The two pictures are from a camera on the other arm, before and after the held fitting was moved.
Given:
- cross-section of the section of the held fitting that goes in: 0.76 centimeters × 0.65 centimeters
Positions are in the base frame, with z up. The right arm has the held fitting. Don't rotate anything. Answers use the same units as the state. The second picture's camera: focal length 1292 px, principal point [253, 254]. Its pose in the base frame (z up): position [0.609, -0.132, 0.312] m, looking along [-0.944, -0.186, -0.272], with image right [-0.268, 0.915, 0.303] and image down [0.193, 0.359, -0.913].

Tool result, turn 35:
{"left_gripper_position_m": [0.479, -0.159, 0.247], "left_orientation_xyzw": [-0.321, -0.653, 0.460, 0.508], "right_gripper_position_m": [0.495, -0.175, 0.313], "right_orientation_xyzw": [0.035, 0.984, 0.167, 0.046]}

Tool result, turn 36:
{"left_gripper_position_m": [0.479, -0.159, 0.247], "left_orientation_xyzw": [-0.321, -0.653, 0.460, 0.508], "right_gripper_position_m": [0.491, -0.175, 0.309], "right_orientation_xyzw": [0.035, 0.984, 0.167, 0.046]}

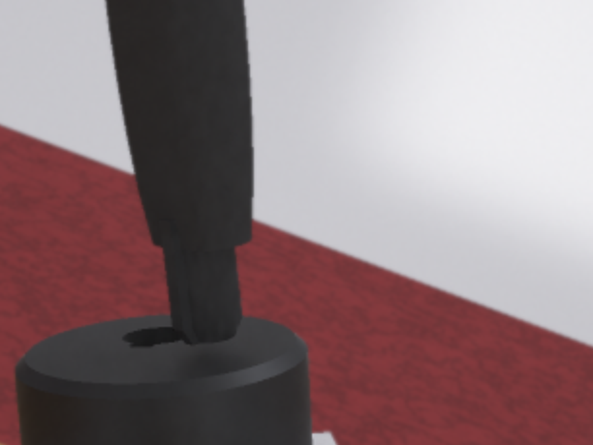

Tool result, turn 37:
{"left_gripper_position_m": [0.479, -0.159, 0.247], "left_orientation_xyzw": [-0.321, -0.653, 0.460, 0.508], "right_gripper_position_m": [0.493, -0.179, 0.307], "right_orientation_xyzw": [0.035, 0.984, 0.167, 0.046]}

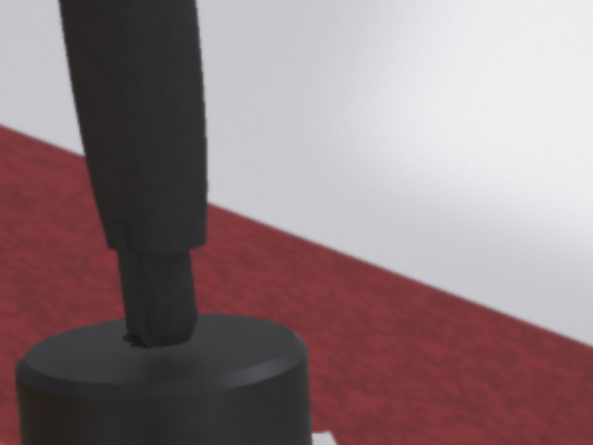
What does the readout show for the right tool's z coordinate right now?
0.307 m
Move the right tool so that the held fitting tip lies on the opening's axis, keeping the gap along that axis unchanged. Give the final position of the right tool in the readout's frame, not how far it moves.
[0.486, -0.183, 0.306]
